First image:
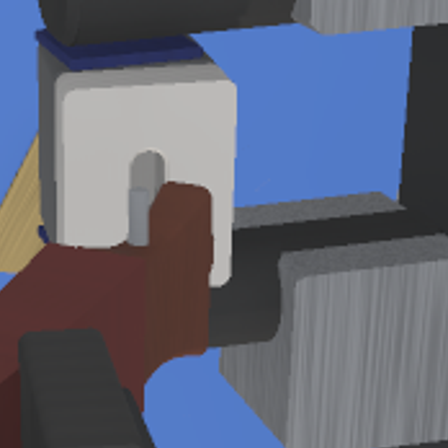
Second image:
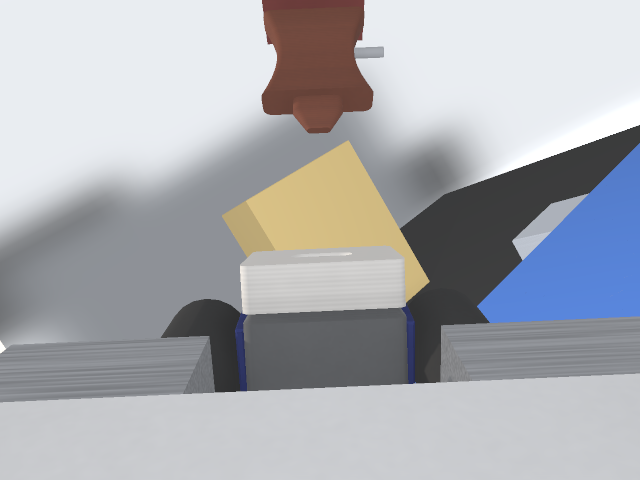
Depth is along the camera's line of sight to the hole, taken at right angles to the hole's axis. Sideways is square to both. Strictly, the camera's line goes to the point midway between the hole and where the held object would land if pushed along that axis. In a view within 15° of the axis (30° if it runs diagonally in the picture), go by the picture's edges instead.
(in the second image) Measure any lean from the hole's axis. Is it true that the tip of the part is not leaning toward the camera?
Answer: No

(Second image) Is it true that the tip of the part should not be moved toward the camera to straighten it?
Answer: Yes

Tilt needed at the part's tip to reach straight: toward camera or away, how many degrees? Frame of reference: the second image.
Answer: Away, 34.8°

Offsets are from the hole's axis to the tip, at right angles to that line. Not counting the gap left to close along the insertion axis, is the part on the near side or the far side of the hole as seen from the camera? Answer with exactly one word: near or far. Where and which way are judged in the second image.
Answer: near

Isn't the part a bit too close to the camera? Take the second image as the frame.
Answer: Yes

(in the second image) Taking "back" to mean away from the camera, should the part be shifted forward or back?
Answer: back
